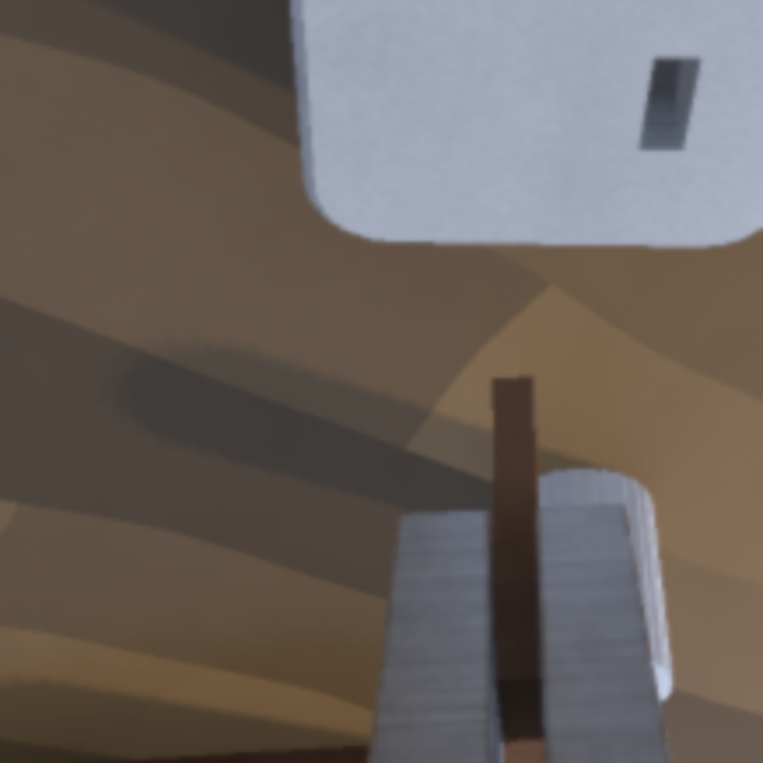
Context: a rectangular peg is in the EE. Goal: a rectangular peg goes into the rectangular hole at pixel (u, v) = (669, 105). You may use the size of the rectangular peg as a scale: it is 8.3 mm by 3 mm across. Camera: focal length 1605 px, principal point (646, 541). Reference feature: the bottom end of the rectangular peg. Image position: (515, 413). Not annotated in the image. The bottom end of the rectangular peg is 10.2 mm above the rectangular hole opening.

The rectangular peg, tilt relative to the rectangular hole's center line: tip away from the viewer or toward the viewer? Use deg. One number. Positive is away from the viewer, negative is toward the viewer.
+5
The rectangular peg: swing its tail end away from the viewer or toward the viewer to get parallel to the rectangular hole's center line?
Away
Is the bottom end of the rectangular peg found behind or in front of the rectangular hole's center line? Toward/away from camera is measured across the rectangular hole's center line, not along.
Behind
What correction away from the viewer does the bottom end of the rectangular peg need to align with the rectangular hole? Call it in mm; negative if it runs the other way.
-20.1
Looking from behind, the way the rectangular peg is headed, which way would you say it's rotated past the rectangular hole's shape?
Counterclockwise.
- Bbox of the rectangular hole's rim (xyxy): [638, 57, 701, 151]
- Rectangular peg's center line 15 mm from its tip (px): (518, 575)
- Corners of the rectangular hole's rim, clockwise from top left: (654, 57), (701, 58), (683, 151), (638, 150)
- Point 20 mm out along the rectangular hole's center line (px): (701, 335)
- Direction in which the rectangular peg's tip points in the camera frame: [-0.06, -0.81, 0.59]
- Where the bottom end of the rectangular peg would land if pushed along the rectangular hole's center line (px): (509, 309)
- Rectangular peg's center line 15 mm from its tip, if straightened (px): (526, 585)
